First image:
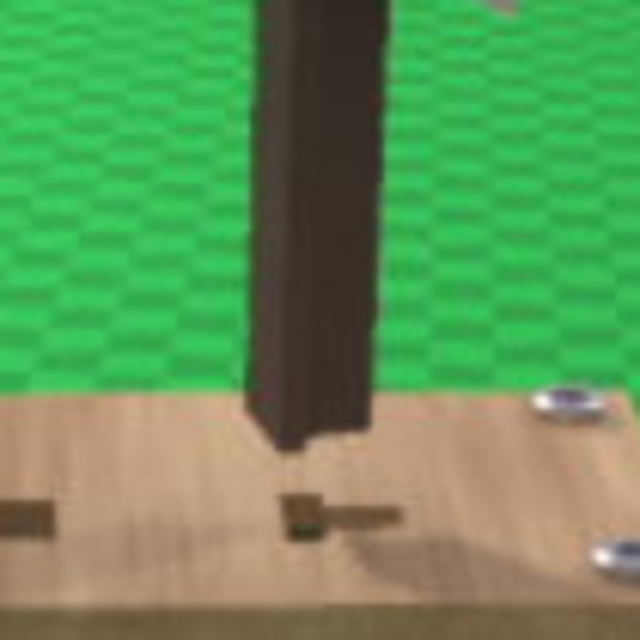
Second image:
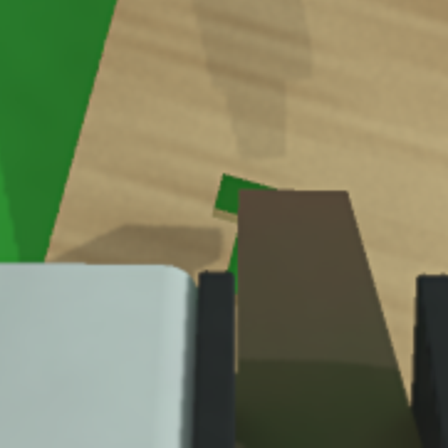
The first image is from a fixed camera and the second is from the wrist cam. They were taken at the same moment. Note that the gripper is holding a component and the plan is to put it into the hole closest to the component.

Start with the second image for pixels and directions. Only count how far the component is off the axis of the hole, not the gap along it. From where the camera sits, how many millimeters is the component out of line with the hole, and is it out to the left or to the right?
2 mm, to the right
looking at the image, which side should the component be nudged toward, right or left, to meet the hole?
left
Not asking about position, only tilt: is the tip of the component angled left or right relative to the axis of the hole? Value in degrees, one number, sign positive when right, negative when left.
+3
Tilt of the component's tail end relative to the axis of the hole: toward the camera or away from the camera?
toward
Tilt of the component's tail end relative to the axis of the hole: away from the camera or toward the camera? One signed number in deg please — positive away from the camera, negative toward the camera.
-2
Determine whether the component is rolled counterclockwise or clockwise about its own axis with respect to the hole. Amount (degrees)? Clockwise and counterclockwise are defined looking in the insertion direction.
counterclockwise, 15°
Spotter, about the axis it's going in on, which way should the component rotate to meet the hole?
Clockwise
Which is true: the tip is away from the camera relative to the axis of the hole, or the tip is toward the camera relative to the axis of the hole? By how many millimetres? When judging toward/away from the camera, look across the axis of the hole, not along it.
toward, 1 mm
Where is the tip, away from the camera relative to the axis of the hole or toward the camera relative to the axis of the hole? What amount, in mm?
toward, 1 mm
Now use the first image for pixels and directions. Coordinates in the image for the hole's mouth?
(342, 516)
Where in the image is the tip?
(312, 429)
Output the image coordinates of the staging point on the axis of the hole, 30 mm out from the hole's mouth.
(354, 136)
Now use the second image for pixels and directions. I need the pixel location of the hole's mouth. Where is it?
(263, 248)
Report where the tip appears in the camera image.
(293, 246)
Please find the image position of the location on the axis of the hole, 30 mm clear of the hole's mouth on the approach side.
(304, 396)
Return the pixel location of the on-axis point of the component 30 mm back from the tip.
(311, 394)
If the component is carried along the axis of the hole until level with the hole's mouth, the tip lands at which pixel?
(284, 221)
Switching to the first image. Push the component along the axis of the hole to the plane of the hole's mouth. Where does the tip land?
(310, 511)
